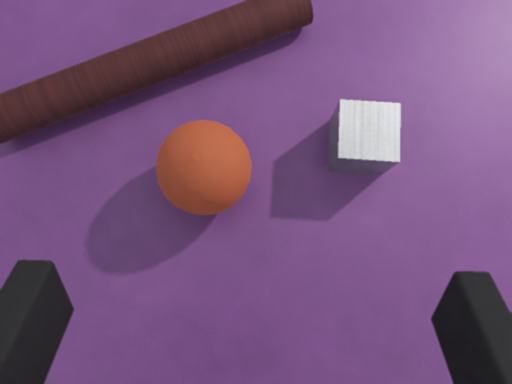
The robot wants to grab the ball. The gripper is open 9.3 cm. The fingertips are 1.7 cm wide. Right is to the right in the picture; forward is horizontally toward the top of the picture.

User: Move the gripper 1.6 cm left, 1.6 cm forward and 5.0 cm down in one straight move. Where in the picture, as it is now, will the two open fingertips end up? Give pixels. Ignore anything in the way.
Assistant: (84, 235) and (334, 241)

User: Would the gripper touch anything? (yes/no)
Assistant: no

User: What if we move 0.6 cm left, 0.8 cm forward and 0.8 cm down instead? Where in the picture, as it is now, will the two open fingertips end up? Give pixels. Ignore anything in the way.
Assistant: (57, 253) and (402, 261)
